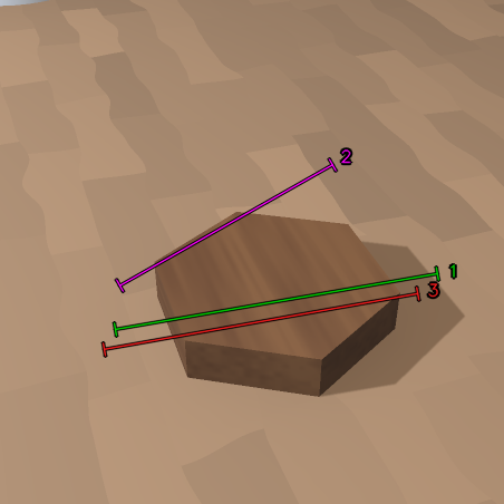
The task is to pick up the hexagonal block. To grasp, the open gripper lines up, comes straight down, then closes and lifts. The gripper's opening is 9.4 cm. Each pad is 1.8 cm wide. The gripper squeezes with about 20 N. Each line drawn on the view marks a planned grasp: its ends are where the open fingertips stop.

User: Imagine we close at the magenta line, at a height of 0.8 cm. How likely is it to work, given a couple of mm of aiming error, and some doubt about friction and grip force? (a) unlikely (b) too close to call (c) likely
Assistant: a
